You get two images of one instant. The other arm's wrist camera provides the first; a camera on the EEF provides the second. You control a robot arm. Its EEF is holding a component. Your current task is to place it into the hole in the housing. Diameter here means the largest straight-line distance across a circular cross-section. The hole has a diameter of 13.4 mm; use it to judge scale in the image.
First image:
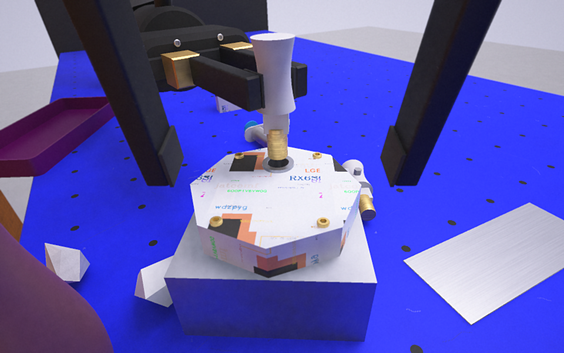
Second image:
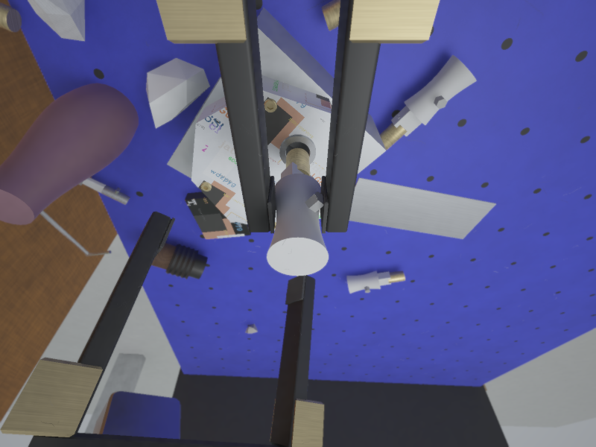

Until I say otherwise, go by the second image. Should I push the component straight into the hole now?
Yes. It's lined up and straight, so push it straight in.
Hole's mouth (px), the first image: (278,162)
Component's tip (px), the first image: (277,155)
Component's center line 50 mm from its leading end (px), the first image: (274,74)
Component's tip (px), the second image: (297,157)
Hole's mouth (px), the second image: (297,153)
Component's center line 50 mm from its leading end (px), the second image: (297,222)
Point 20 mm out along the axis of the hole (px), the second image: (297,174)
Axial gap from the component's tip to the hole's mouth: 4.9 mm
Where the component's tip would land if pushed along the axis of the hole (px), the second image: (297,153)
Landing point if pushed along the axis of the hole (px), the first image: (278,162)
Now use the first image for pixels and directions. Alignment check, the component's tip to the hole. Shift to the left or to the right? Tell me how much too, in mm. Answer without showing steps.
0.0 mm
